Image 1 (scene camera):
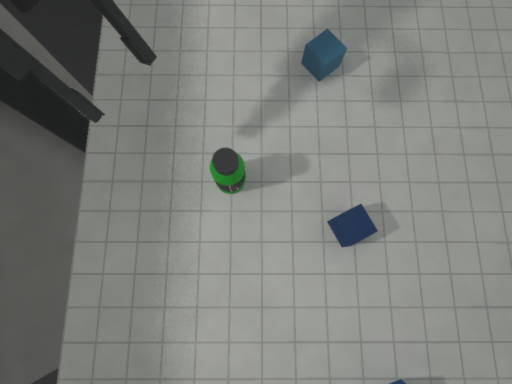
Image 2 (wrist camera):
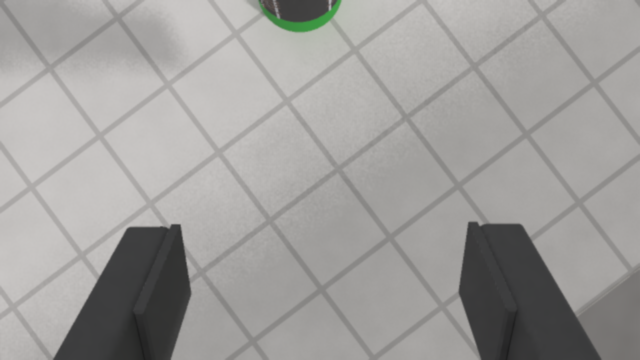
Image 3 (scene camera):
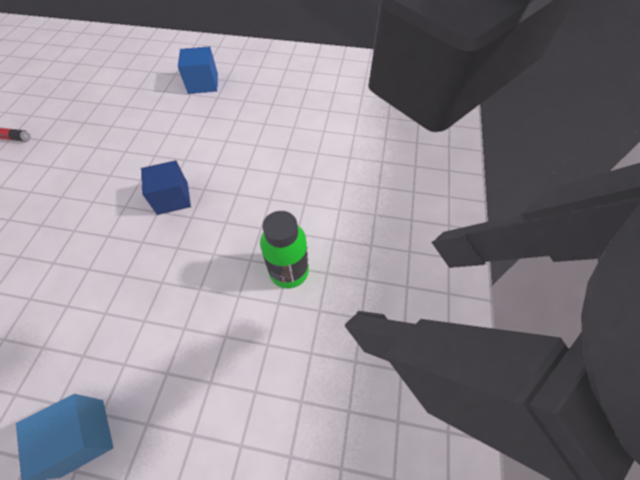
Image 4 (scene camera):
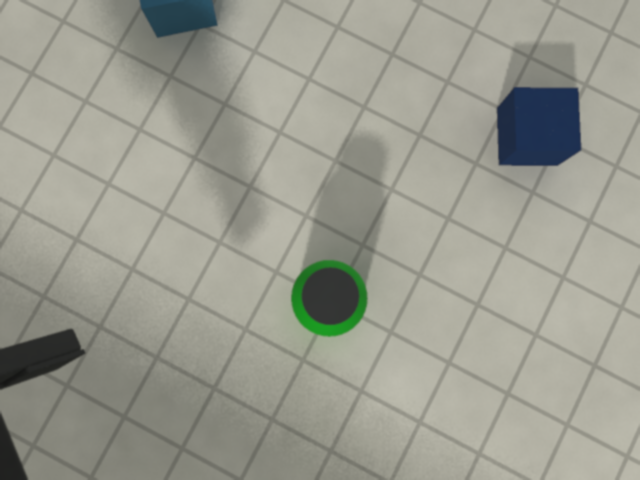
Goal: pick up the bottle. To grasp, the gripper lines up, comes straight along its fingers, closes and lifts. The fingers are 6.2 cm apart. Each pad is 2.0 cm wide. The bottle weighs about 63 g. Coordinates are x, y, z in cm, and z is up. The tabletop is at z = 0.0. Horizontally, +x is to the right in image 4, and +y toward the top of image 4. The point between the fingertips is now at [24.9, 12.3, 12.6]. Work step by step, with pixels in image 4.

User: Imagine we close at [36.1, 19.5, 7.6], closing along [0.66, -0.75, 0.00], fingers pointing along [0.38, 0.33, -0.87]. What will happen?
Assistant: Open fingertips: [326, 219] and [410, 313]
Their height above the table: 7.6 cm
Way in: clear.
The fingers overlap it by 1.2 cm from their tips.
They meet a corner or a slope.
That's too steep for friction to hold.
Answer: It slips out as the fingers close.
